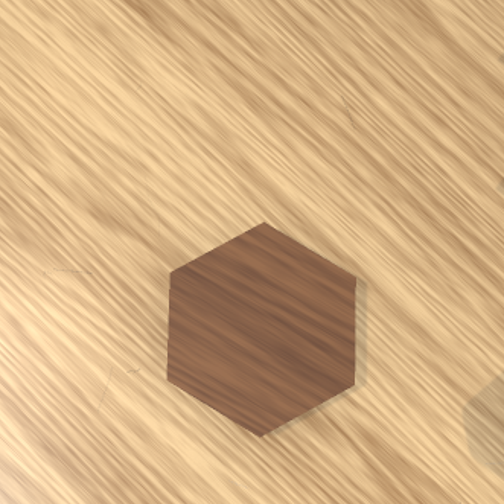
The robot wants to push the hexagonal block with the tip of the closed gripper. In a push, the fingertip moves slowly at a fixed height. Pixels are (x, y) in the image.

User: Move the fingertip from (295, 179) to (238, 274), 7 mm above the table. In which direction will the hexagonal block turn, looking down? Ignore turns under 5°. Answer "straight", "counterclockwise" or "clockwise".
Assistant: counterclockwise
